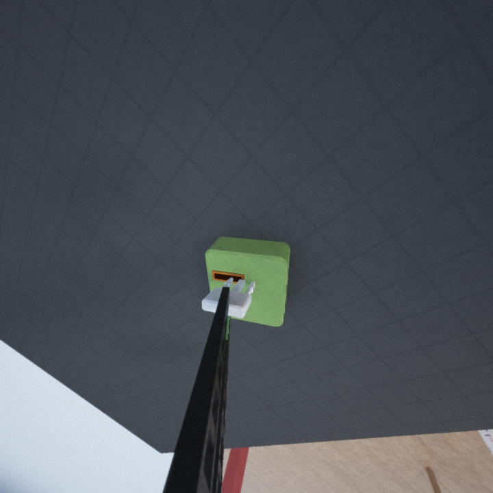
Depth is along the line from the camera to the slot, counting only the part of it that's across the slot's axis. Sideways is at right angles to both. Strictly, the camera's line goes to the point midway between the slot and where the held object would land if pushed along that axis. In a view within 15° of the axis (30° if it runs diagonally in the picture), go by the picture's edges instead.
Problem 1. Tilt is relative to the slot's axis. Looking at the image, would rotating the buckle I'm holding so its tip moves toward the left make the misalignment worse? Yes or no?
No

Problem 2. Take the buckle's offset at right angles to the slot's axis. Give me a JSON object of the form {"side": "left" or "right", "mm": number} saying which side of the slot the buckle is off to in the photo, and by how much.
{"side": "right", "mm": 12}

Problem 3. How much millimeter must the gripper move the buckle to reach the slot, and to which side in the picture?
12 mm to the left

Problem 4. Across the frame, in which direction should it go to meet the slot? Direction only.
left

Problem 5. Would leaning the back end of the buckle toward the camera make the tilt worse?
Yes
